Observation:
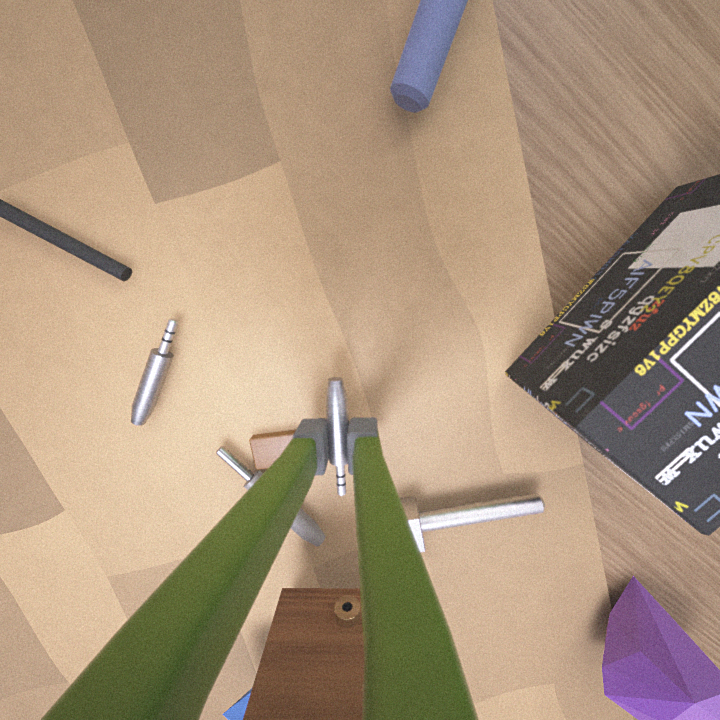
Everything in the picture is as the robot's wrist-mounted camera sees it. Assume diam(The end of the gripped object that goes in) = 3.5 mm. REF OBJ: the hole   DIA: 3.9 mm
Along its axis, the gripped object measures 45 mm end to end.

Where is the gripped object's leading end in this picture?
(341, 493)

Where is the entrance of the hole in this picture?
(347, 606)

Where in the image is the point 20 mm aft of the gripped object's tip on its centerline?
(339, 445)

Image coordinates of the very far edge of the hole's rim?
(347, 602)

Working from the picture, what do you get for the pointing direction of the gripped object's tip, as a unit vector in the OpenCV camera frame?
[0.03, 0.97, 0.25]

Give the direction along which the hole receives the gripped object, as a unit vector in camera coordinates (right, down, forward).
[0.00, 0.97, 0.23]

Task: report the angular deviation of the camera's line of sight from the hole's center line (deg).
42

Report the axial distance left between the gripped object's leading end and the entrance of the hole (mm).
36

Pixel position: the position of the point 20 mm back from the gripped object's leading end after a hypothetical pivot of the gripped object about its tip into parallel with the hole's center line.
(340, 445)

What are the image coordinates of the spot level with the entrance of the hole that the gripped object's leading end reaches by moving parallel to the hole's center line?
(343, 572)

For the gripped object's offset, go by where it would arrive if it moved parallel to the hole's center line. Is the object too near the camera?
No

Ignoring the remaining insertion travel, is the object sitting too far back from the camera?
Yes.

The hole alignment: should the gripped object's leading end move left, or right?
Right

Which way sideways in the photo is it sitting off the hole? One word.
left

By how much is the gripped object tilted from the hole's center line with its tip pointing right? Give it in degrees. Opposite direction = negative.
2

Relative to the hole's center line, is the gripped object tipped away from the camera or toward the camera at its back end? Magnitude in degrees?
1° toward
